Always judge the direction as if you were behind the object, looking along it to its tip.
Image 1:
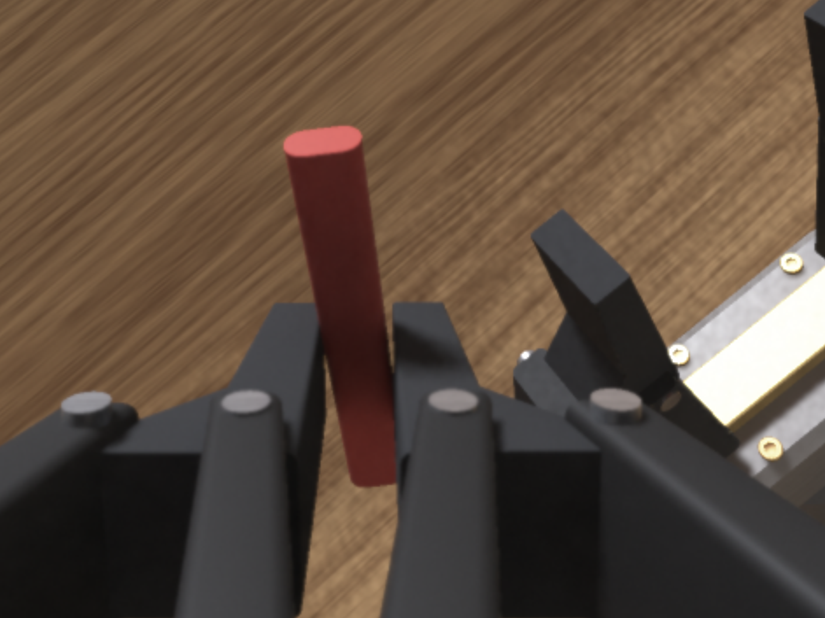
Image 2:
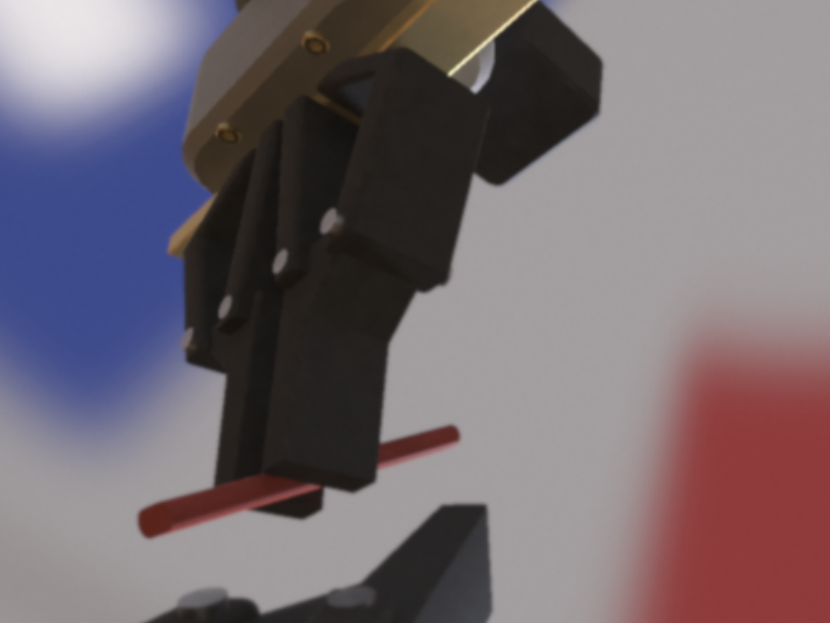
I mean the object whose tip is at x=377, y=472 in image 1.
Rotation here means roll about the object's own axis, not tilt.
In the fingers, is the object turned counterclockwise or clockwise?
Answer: Counterclockwise
